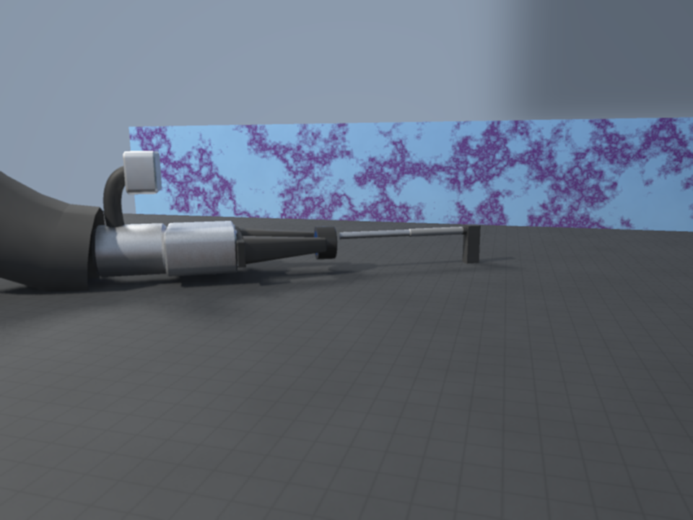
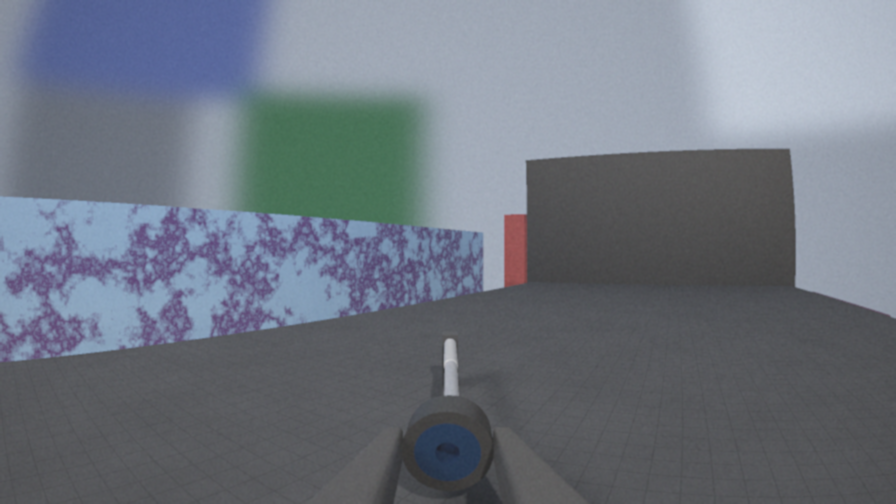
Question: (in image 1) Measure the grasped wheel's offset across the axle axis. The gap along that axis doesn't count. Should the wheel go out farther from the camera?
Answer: No
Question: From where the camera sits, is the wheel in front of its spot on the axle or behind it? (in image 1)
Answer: behind
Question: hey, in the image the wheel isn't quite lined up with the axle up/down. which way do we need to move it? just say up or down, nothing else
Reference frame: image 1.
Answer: up
